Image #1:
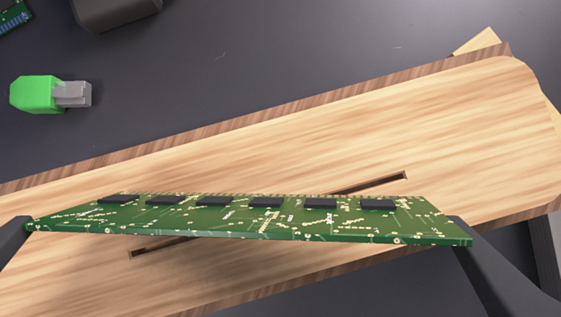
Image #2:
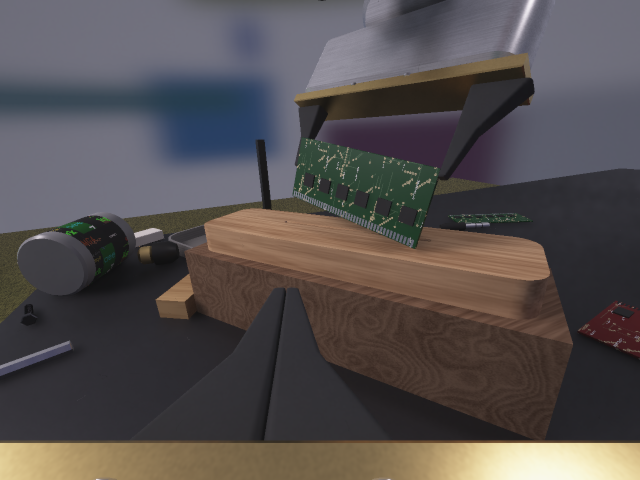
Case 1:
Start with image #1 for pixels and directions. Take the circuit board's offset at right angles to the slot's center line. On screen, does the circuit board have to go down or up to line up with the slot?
Down
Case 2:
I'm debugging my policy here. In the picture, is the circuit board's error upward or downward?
Upward
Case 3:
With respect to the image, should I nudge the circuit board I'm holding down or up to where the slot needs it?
down
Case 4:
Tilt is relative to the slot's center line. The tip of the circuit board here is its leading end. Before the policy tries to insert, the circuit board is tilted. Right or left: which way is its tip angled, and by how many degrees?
Right, 9 degrees
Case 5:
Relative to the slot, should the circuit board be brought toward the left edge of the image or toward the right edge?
It should be brought toward the right edge.
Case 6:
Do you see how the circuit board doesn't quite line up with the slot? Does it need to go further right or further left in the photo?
It needs to go further right.
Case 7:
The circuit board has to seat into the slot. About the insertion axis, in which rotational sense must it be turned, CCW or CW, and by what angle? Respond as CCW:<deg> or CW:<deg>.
CCW:16
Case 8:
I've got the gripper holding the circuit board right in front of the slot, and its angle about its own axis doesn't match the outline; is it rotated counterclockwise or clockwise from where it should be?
It's rotated 16° clockwise from where it should be.
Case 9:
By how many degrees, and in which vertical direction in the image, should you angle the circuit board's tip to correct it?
10° down
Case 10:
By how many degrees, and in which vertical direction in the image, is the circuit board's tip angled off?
10° up
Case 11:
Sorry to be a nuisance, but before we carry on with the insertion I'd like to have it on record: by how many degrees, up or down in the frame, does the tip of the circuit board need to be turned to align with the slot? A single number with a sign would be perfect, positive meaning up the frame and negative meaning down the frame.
-10°
